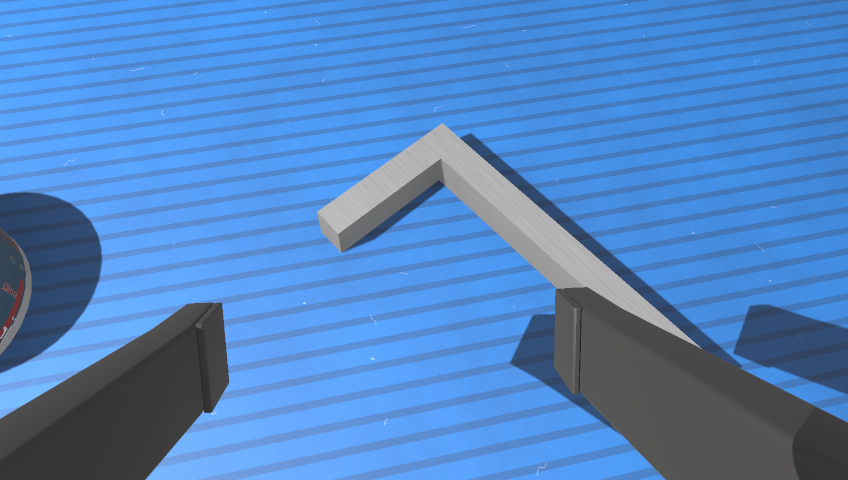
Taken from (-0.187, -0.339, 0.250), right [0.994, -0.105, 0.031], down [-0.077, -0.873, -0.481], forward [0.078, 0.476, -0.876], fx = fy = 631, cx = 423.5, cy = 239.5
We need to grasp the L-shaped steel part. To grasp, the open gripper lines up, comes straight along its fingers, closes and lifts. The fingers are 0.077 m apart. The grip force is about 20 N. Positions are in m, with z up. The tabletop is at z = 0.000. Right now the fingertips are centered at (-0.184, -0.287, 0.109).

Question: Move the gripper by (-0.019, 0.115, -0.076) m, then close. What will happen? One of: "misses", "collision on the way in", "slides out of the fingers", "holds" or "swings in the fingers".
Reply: misses

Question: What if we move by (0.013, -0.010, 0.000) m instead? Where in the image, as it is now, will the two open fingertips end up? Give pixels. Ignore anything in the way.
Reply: (285, 378) and (619, 362)

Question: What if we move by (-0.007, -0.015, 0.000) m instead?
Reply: (190, 412) and (537, 395)
